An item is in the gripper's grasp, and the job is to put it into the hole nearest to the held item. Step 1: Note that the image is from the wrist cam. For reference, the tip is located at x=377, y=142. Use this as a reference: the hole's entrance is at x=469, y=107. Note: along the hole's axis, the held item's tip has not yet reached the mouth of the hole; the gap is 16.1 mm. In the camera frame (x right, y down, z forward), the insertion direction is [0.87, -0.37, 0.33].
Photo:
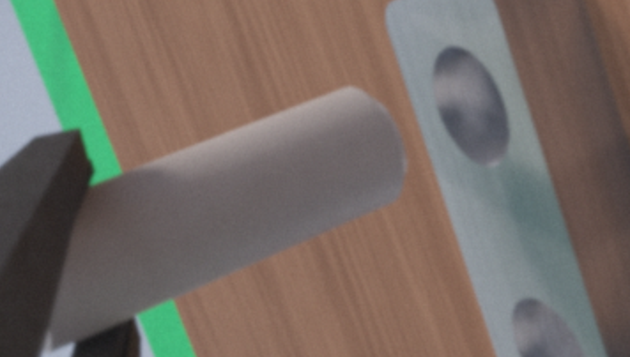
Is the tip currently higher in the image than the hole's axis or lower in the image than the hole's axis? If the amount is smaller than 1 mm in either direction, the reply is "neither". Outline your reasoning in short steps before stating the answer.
Tip at x=377, y=142, hole at x=469, y=107
Gap along the axis ≈ 16.1 mm
Pushed straight in, it lands at x=464, y=105
Its miss has a component of 3.1 px up in the image
Scale that way ≈ 6.45 px/mm
Offset = 3.1 / 6.45 = 0.5 mm
Final answer: neither

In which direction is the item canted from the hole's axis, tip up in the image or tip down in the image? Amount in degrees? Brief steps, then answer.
Tip at x=377, y=142
30 mm back along its center line: x=203, y=213
If it were straight, that would be at x=199, y=215
The difference has a component of 0.8 px up in the image
At about 7.06 px/mm, that's 0.8 / 7.06 = 0.1 mm
Its tail end leans asin(0.1 / 30) = 0° that way
Final answer: 0°

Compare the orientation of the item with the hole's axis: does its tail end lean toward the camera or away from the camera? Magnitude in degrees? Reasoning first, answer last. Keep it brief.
Tip at x=377, y=142
30 mm back along its center line: x=203, y=213
If it were straight, that would be at x=199, y=215
The difference has a component of 3.9 px toward the camera
At about 1.89 px/mm, that's 3.9 / 1.89 = 2.1 mm
Its tail end leans asin(2.1 / 30) = 4° that way, so its tip points away from the camera
Final answer: 4° toward
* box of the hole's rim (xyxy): [432, 46, 509, 166]
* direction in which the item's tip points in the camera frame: [0.85, -0.36, 0.39]
